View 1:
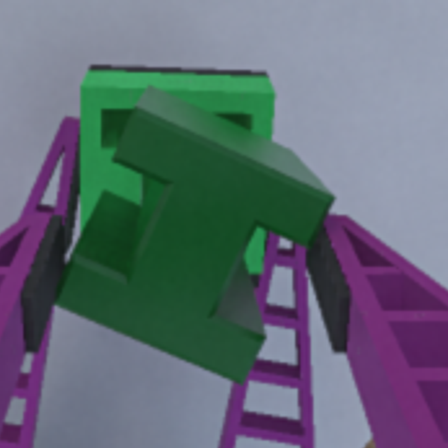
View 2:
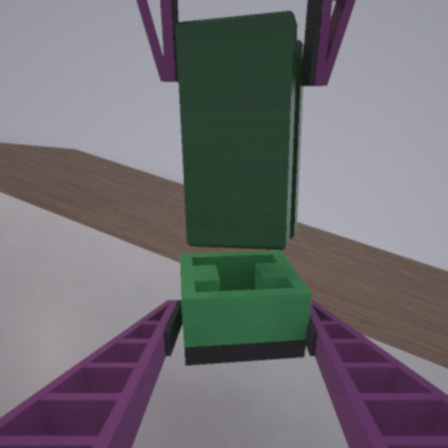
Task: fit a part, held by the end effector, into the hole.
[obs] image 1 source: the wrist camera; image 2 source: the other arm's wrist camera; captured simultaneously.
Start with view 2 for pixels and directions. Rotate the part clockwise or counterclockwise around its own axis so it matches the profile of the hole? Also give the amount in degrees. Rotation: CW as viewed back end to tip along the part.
Counterclockwise, 22°
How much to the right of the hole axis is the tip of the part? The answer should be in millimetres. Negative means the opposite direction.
2.9
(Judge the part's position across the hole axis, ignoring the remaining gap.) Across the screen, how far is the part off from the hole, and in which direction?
2.9 mm to the right
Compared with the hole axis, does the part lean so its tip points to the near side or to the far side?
Near side
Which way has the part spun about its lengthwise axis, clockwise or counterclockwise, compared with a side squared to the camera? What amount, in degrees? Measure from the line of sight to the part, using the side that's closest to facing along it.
Clockwise, 13°
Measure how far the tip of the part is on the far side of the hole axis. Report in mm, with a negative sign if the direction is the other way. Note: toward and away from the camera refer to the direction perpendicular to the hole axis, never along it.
3.5
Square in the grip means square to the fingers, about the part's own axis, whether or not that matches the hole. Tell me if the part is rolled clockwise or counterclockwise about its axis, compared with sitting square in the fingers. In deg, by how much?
Clockwise, 24°
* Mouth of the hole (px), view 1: (174, 183)
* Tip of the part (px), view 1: (188, 187)
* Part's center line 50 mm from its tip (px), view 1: (189, 226)
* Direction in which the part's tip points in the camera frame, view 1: [0.00, -0.25, 0.97]
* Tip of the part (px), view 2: (246, 240)
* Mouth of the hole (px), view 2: (238, 271)
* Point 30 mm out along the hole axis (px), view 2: (240, 199)
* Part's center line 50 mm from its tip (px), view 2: (246, 107)
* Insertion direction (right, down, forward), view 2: [-0.02, 0.88, 0.48]
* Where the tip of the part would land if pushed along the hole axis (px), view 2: (245, 268)
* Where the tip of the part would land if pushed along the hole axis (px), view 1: (188, 173)
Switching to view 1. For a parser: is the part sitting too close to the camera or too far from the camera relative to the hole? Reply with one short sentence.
It is too close to the camera.
